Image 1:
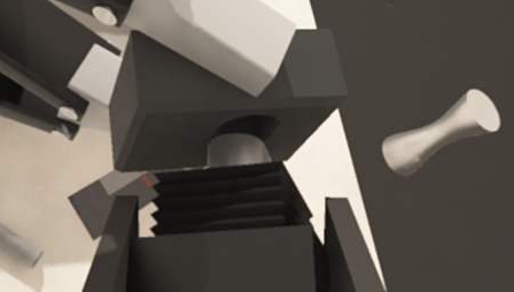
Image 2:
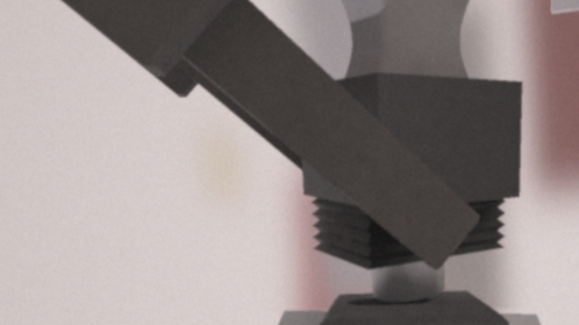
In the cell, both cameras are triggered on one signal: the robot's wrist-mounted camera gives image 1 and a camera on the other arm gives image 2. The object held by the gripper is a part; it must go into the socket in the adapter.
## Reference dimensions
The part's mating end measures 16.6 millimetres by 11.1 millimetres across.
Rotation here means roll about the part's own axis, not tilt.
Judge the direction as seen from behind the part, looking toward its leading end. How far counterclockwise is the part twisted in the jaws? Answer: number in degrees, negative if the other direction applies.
16
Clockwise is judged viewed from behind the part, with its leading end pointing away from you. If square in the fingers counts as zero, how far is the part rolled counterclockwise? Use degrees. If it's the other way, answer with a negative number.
16
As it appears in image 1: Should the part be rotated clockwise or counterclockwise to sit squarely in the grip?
Clockwise
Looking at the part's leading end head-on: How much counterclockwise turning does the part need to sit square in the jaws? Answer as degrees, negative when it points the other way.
16
